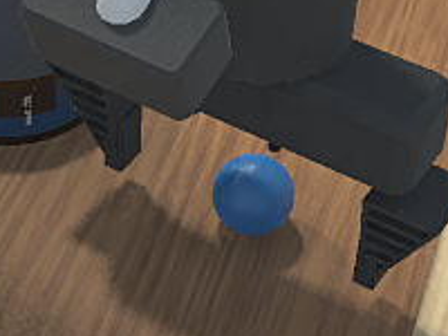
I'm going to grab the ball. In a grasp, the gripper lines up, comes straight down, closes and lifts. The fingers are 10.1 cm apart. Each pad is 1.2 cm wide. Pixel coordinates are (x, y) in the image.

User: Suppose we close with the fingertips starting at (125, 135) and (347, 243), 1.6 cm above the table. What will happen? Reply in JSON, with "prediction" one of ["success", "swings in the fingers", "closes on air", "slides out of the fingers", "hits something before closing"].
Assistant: {"prediction": "success"}
